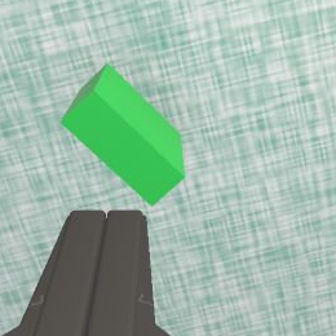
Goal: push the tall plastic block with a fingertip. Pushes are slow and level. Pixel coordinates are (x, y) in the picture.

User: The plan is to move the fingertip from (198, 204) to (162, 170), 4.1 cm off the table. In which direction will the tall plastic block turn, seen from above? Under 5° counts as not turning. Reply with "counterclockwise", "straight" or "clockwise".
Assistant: straight
